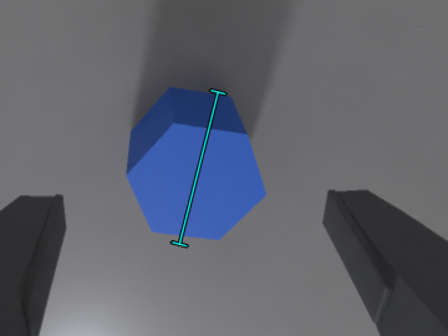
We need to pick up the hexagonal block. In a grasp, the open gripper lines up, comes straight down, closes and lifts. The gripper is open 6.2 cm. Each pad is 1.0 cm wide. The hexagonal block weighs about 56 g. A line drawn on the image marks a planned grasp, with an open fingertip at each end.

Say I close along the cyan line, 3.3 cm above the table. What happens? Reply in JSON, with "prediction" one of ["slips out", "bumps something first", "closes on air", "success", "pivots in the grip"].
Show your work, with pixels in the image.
Open fingertips: (179, 244) and (218, 92)
Way in: clear.
The fingers overlap it by 0.5 cm from their tips.
Width at the pads: 4.2 cm
Once gripped, the pads press on it head-on.
Weight: about 56 g
Center of mass: (193, 161), 0.0 cm horizontally from the middle of where it's gripped
The pads can hold that.
Answer: {"prediction": "success"}
